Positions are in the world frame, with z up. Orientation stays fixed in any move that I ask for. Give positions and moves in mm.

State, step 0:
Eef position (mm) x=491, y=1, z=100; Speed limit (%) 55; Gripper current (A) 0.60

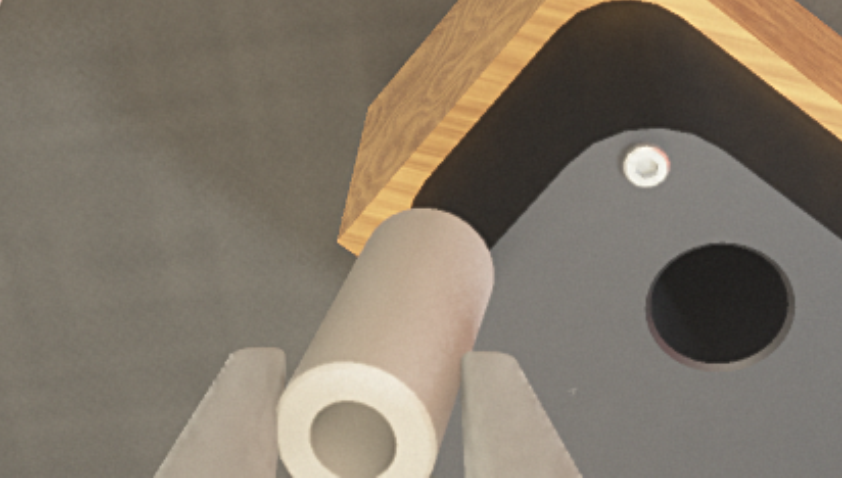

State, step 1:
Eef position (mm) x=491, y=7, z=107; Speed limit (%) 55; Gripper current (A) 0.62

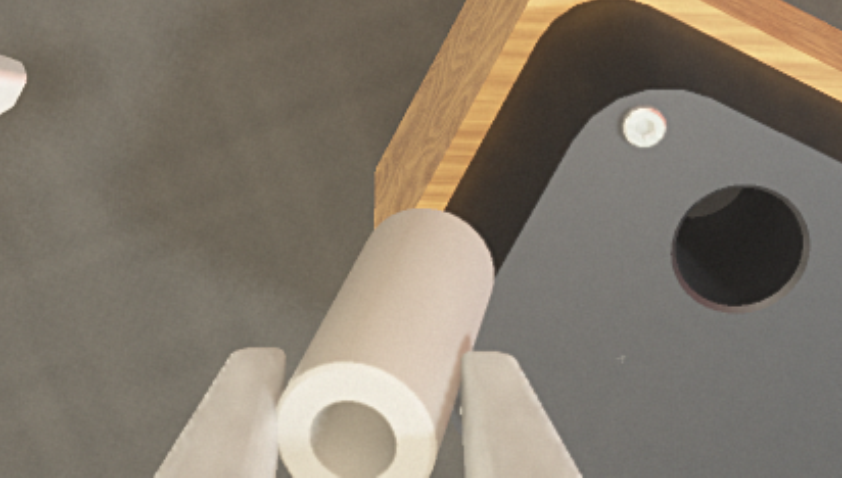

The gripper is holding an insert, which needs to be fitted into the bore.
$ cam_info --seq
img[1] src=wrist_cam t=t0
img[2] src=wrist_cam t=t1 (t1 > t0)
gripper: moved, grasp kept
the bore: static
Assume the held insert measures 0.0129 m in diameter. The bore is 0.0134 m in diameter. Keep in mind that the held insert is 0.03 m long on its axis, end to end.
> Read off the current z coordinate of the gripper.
107 mm
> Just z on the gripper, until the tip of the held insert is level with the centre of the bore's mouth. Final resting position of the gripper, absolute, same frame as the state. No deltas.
x=491, y=7, z=97
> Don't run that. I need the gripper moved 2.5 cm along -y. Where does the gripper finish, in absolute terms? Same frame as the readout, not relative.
x=491, y=-18, z=107
